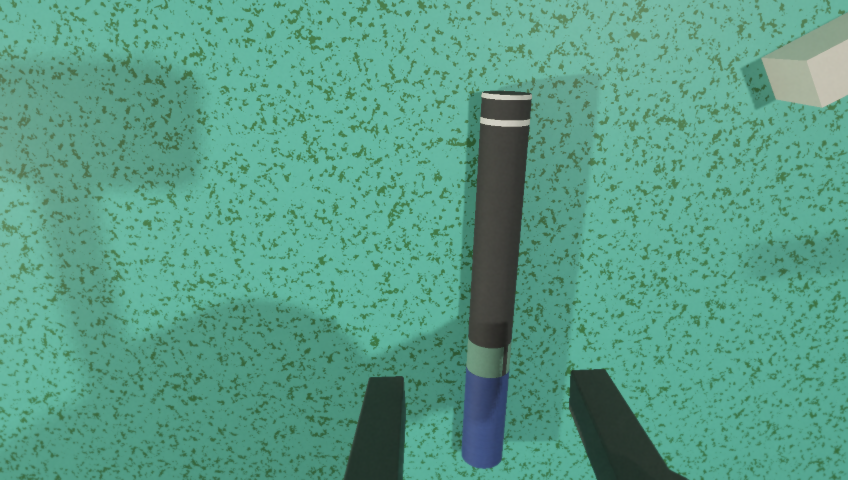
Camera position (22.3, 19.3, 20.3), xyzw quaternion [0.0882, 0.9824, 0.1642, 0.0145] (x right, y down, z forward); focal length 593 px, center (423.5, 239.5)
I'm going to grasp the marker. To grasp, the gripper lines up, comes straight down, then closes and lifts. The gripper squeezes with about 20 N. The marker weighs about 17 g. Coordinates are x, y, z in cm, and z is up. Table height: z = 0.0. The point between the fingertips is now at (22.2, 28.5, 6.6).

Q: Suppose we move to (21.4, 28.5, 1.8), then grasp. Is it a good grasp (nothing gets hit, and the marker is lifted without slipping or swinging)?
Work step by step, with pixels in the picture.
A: Open fingertips: (432, 314) and (560, 309)
Their height above the table: 1.8 cm
Way in: clear.
Between the pads: nothing. They close 0.2 cm short of it.
Answer: No

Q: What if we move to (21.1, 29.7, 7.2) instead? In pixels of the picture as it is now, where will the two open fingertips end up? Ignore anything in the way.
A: (453, 442) and (620, 436)

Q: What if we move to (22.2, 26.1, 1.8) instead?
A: (395, 251) and (528, 246)

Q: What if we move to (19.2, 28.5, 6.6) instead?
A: (516, 380) and (683, 374)

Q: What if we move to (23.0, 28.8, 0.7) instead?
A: (390, 312) and (511, 308)

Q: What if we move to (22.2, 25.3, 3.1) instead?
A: (388, 241) and (532, 236)
